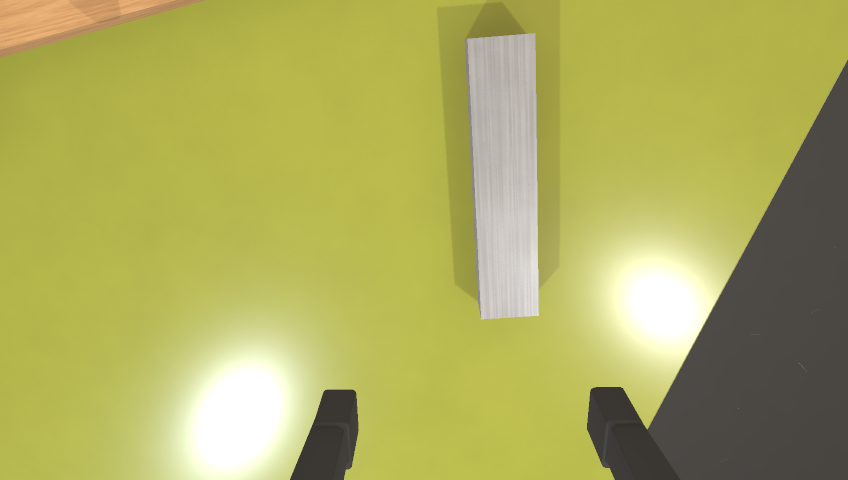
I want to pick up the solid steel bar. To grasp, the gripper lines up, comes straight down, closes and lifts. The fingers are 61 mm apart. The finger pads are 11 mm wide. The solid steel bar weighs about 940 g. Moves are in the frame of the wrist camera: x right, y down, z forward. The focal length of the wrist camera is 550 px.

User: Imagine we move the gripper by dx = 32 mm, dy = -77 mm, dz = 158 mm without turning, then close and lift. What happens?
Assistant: It's held firmly, and lifts cleanly.
